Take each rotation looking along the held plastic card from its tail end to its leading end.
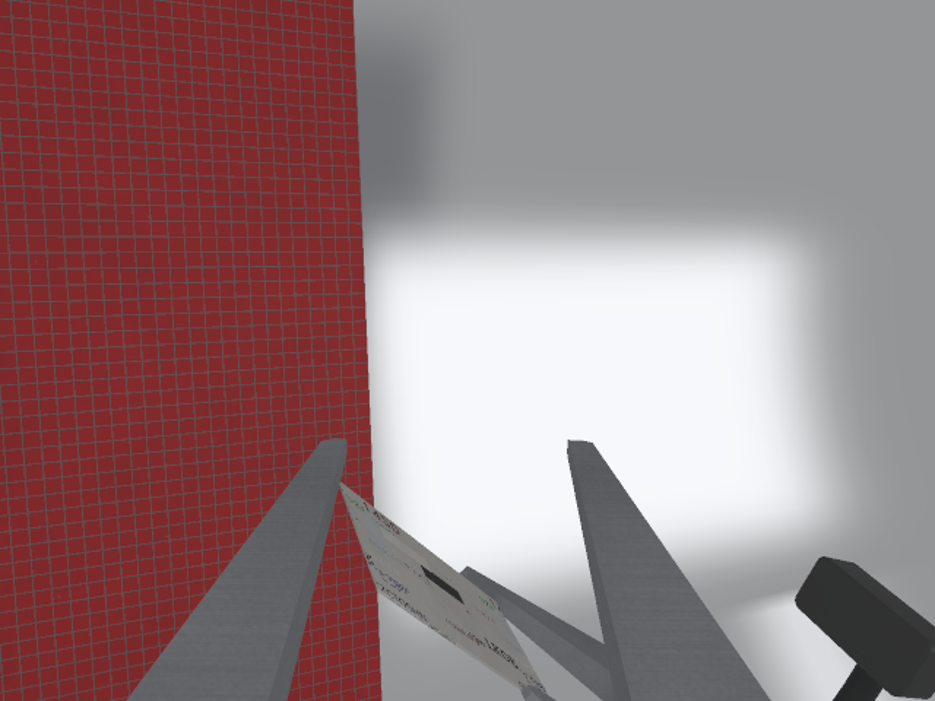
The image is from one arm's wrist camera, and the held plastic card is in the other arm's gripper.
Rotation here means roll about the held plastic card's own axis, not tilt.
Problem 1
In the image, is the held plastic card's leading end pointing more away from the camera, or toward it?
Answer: Toward
